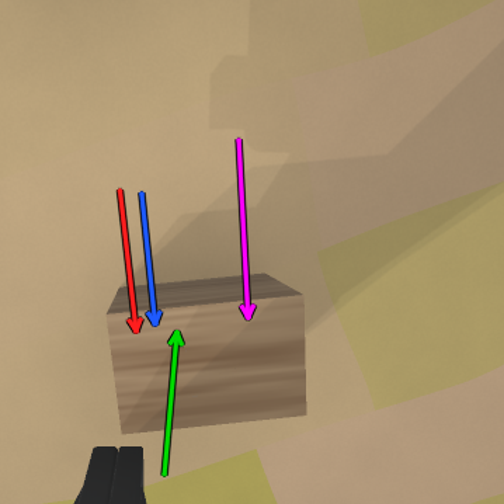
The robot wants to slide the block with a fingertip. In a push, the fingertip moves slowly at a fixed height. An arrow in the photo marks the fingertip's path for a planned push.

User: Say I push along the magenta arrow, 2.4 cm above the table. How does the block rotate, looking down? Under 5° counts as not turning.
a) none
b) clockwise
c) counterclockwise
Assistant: b
